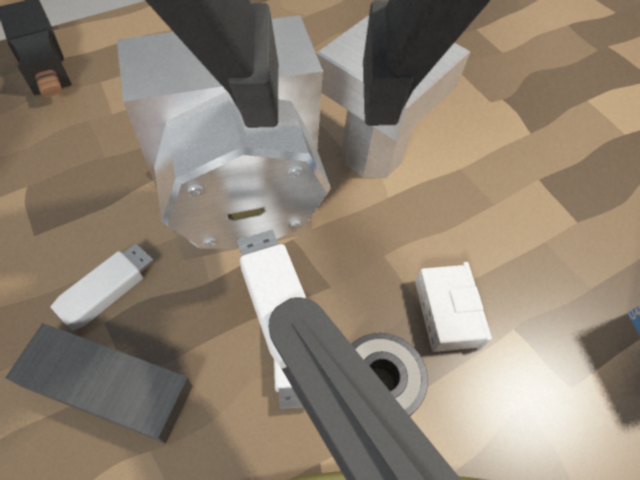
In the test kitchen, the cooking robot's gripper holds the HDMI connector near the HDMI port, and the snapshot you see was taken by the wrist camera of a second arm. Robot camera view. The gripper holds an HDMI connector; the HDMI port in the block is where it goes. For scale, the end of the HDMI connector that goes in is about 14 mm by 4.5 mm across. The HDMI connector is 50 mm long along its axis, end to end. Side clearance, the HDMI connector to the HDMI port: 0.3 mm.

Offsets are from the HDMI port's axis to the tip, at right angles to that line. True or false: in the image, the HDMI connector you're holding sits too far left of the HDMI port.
False

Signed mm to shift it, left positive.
1 mm

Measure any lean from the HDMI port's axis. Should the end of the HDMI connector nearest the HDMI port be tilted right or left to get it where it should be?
right

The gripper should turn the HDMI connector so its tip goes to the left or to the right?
So the tip goes to the right.

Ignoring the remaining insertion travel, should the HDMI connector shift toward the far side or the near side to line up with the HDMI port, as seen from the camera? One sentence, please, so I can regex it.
It should shift toward the near side.
